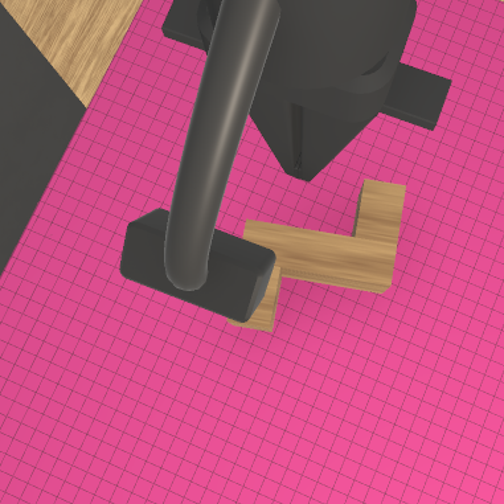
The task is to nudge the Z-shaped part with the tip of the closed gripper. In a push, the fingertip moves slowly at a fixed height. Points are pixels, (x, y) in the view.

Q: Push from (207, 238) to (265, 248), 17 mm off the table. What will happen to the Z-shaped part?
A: It slides along with almost no turn.
